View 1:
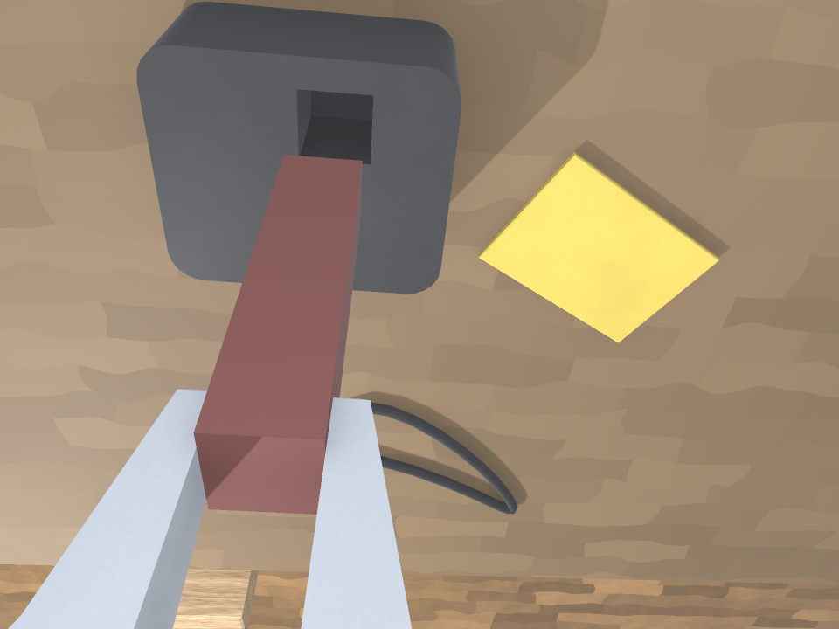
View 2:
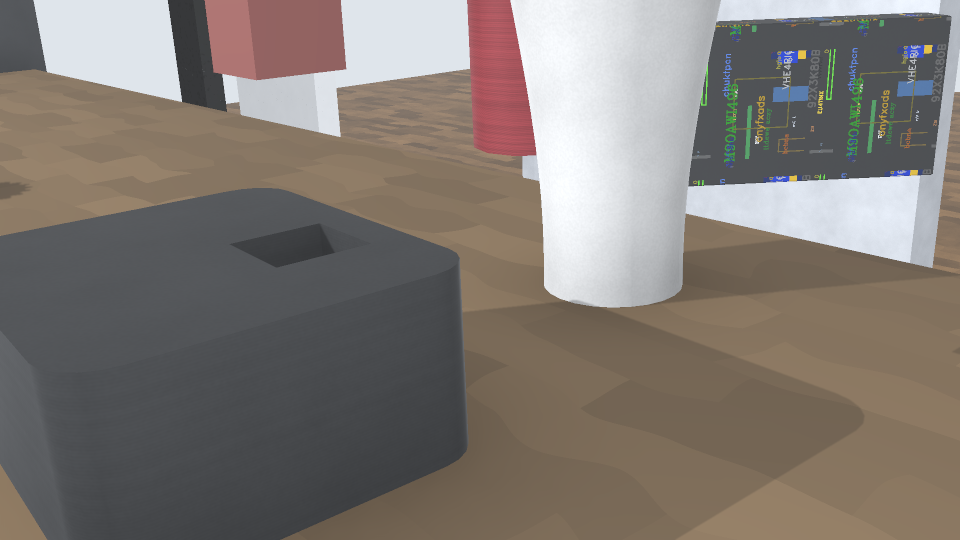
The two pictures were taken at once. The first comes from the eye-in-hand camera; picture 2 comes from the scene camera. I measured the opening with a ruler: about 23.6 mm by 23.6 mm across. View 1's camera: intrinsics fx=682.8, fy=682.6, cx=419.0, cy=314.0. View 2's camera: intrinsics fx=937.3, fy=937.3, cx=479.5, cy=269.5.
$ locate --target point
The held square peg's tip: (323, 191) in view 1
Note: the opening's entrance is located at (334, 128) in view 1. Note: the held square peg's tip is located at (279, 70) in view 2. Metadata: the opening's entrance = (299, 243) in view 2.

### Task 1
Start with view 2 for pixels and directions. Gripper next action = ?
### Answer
It's lined up and straight, so guide it straight in.
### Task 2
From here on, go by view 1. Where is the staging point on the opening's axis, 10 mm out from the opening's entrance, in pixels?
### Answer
(331, 142)
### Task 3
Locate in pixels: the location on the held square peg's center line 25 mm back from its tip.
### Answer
(312, 242)
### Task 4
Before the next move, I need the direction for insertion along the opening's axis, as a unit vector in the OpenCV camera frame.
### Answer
[0.00, -0.64, 0.77]
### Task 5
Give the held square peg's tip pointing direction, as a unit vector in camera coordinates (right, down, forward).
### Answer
[0.00, -0.64, 0.77]
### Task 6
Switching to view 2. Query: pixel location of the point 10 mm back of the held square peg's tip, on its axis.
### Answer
(274, 22)
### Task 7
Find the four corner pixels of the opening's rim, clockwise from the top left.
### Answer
(229, 244), (319, 223), (371, 243), (276, 267)
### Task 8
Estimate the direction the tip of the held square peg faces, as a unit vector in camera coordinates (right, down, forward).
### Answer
[0.04, 0.94, 0.33]
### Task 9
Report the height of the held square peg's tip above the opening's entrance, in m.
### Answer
0.039
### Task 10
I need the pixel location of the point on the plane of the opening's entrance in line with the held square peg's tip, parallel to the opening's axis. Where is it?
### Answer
(298, 244)
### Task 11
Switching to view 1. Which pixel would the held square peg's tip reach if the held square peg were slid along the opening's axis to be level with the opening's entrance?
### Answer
(336, 130)
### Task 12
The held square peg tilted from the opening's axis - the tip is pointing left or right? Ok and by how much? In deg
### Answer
0°
